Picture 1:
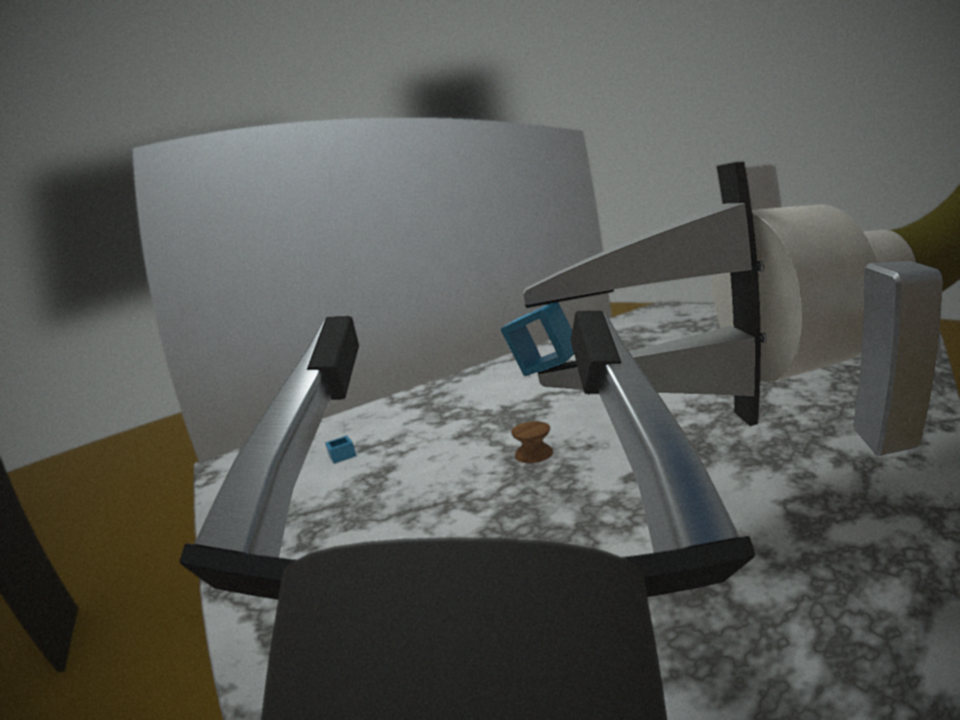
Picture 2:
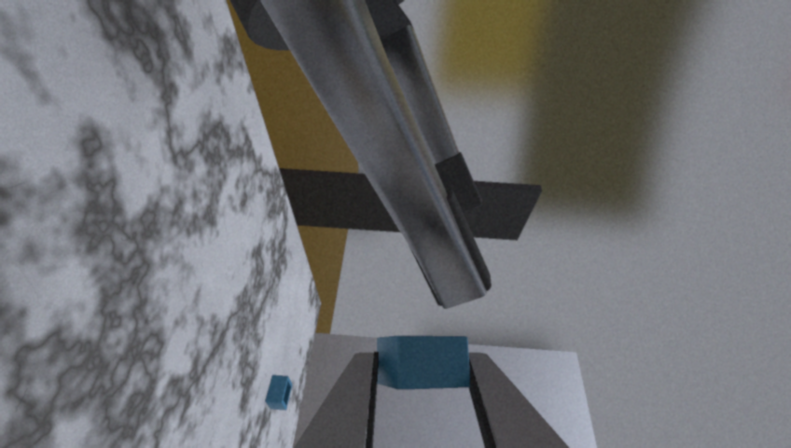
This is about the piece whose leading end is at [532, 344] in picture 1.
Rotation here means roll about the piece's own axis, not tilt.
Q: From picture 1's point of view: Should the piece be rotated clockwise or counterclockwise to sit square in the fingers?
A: clockwise

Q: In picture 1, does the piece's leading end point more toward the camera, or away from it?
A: toward

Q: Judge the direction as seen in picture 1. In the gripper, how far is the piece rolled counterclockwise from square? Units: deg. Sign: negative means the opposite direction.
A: +18.9

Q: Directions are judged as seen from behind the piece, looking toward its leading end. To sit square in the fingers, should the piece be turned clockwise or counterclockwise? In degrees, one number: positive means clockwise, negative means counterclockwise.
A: -18.9

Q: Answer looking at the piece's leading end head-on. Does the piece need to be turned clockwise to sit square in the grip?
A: yes
